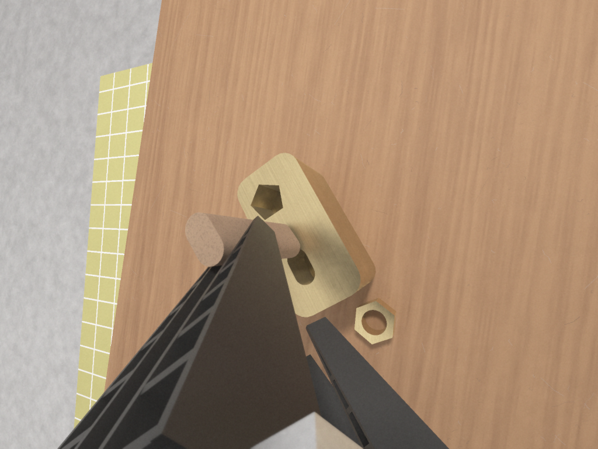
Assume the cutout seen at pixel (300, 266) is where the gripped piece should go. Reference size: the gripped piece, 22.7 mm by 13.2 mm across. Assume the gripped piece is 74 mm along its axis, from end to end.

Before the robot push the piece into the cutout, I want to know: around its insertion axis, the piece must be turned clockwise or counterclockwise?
Clockwise

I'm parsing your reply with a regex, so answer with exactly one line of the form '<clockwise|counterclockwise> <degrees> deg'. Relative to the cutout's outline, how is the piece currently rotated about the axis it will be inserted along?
counterclockwise 7 deg

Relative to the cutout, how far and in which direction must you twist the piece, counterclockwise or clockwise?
Twist it 7° clockwise.

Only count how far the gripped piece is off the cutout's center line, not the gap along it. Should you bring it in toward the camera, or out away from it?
In toward the camera

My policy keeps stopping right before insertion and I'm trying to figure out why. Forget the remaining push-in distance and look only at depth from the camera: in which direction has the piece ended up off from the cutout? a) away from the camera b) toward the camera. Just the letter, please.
a

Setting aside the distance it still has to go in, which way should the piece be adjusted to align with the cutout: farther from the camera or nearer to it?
Nearer

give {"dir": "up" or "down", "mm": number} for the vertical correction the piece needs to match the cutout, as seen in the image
{"dir": "down", "mm": 16.5}
